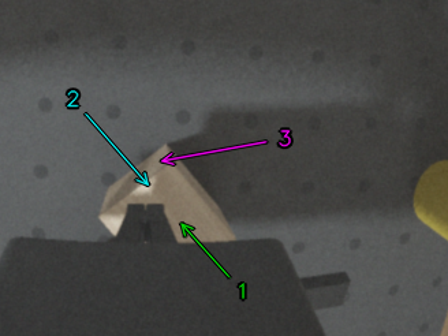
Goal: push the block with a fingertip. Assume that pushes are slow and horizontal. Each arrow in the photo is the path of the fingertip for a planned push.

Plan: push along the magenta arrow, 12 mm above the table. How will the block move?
It slides, and turns counterclockwise by about 40° (seen from above).
